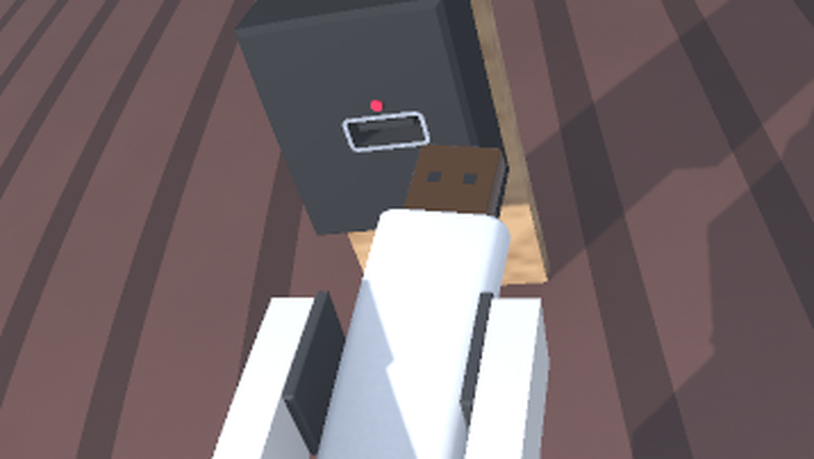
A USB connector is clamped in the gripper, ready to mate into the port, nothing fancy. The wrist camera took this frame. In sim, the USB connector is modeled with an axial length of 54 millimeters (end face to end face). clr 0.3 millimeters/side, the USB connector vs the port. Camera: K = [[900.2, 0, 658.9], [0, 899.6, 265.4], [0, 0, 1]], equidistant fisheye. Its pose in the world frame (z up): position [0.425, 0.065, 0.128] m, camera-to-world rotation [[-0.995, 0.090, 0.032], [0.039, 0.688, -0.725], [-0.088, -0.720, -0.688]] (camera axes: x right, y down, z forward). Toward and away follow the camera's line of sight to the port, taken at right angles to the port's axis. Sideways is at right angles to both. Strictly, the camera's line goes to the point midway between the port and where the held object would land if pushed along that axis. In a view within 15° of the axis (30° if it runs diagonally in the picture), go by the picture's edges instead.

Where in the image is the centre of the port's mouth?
[385, 132]

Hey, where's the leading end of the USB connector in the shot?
[464, 154]

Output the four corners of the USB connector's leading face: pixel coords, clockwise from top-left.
[421, 143], [501, 147], [506, 165], [428, 161]

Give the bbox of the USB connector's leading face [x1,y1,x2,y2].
[421, 143, 506, 165]

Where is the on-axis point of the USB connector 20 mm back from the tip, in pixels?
[433, 275]

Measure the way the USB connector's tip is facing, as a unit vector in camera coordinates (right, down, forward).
[0.10, -0.87, 0.48]

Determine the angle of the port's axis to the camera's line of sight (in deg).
38°

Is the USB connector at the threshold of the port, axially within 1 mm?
no

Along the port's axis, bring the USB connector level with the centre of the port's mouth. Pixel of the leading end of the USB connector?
[477, 105]

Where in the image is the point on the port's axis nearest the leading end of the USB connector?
[366, 181]

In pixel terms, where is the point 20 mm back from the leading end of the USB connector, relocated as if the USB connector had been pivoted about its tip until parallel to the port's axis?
[438, 247]

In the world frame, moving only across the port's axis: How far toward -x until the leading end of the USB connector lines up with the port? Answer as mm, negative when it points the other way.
-16.3

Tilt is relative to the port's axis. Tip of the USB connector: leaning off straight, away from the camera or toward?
Toward

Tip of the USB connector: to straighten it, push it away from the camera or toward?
Away

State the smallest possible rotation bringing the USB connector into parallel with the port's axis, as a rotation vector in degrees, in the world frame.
[17, -1, 7]

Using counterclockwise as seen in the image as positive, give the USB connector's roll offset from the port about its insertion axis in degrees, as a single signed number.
-5

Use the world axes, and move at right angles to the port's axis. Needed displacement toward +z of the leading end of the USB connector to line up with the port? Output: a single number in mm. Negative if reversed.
-3.2

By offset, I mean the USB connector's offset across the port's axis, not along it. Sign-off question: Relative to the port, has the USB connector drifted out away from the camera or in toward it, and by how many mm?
In toward the camera, 10.9 mm

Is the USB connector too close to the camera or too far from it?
Too close

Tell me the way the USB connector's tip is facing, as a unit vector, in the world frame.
[-0.16, -0.94, 0.29]
